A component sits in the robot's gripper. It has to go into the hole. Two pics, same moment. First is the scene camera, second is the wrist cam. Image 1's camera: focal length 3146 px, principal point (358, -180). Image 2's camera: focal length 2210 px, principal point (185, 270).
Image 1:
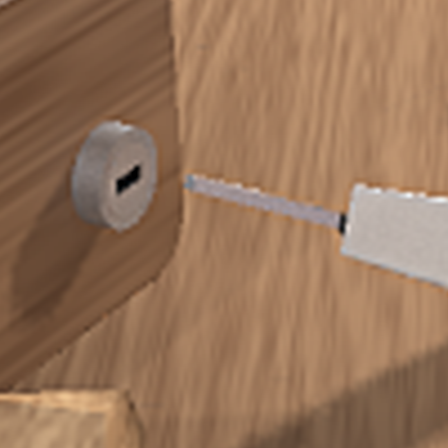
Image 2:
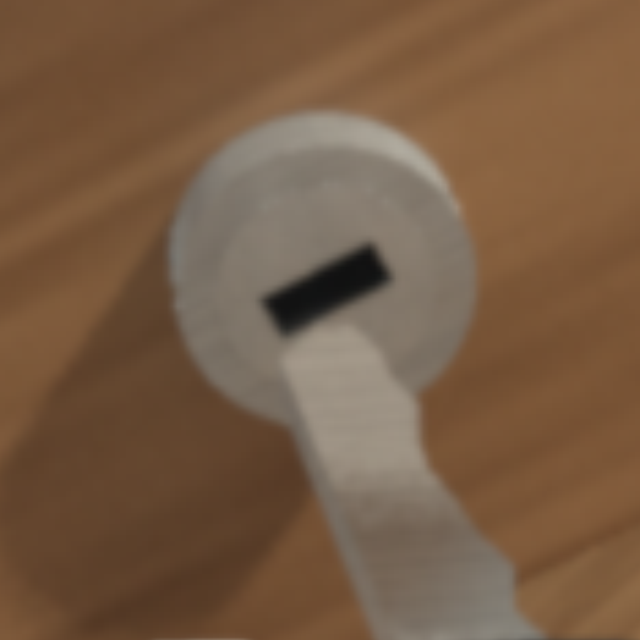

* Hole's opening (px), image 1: (129, 179)
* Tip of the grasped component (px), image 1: (187, 181)
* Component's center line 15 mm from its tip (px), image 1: (267, 201)
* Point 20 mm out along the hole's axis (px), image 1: (228, 202)
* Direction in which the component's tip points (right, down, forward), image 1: [-0.90, -0.18, 0.40]
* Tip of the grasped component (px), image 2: (332, 347)
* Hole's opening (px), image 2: (326, 289)
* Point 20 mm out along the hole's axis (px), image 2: (371, 452)
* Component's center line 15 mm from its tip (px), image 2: (399, 492)
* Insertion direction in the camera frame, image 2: [-0.05, -0.39, 0.92]
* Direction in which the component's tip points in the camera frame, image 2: [-0.14, -0.41, 0.90]
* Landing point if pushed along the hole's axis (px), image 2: (308, 258)
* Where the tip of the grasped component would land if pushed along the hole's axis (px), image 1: (128, 167)

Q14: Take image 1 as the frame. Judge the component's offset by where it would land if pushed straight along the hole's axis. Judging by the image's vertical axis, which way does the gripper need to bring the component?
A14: Down

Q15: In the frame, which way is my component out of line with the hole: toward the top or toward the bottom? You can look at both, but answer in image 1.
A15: top

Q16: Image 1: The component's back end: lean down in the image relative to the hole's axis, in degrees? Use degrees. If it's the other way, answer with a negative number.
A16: 1

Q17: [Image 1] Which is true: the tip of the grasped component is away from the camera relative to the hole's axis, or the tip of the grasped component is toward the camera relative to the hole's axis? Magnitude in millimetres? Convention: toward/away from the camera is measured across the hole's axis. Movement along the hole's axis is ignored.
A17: Toward, 1.1 mm

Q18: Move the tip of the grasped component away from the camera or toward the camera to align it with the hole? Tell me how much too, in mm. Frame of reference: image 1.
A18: Away, 1.1 mm

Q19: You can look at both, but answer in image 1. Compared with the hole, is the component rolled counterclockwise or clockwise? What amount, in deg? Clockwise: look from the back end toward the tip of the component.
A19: Clockwise, 28°

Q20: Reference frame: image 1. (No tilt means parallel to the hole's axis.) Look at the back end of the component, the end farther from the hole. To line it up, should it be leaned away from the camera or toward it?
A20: Toward it
